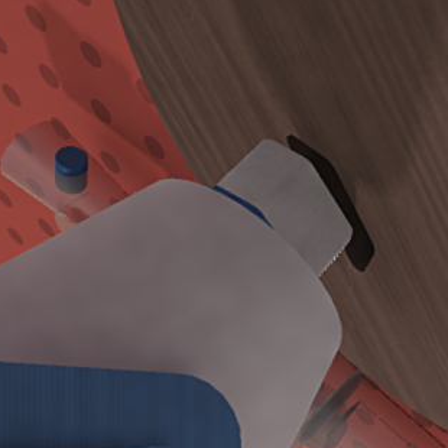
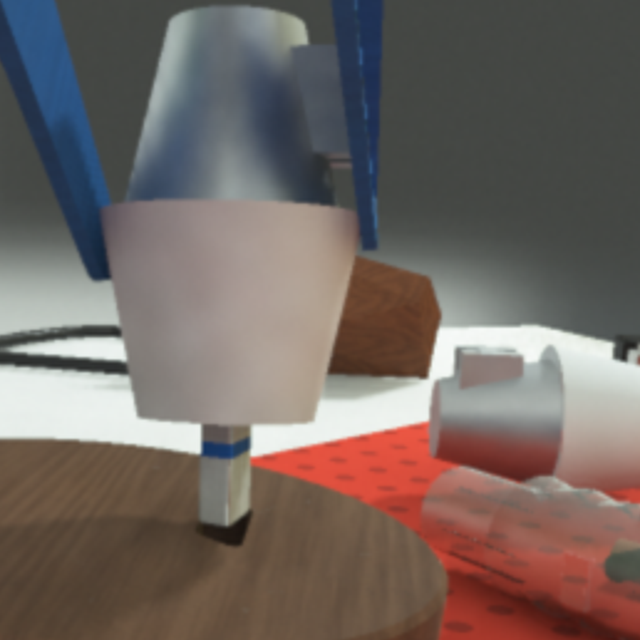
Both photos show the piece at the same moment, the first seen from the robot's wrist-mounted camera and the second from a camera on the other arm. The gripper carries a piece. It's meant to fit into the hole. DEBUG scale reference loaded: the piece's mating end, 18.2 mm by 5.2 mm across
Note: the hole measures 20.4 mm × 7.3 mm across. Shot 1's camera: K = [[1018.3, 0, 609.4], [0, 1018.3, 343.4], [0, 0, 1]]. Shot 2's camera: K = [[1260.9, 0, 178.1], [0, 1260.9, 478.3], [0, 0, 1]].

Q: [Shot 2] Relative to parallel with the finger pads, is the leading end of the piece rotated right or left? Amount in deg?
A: left, 7 deg
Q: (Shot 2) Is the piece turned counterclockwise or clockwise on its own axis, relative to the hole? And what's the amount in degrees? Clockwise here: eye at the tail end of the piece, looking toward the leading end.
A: clockwise, 4 deg
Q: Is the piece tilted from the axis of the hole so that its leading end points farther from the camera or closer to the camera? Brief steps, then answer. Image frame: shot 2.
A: If it were straight, the piece would be seen about 73° from end-on
It's seen about 82° from end-on
Its tail end leans 82 - 73 = 9° farther from the camera, so its leading end points closer to the camera
Answer: closer
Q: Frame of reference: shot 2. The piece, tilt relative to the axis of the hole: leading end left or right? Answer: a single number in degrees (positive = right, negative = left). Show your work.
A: Leading end at [222, 517]
50 mm back along its center line: [233, 174]
If it were straight, that would be at [266, 173]
The difference has a component of 34.1 px left
At about 7.08 px/mm, that's 34.1 / 7.08 = 4.8 mm
Its tail end leans asin(4.8 / 50) = 6° that way, so its leading end points right
Answer: 6
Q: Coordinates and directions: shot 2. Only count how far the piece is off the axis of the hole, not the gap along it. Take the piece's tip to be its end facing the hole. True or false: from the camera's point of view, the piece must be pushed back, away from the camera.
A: True
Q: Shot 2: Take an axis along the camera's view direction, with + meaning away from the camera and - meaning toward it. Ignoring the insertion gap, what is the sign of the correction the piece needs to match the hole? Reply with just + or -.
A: +
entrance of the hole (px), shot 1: [337, 206]
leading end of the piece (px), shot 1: [318, 196]
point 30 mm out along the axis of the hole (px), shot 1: [141, 346]
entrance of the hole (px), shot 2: [223, 524]
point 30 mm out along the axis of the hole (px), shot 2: [249, 327]
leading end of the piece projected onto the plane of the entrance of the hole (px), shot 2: [221, 528]
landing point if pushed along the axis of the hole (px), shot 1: [328, 189]
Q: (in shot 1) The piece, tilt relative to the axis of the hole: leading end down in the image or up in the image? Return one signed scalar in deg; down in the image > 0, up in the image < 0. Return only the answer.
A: -10
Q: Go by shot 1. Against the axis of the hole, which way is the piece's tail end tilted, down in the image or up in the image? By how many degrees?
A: down, 10 deg
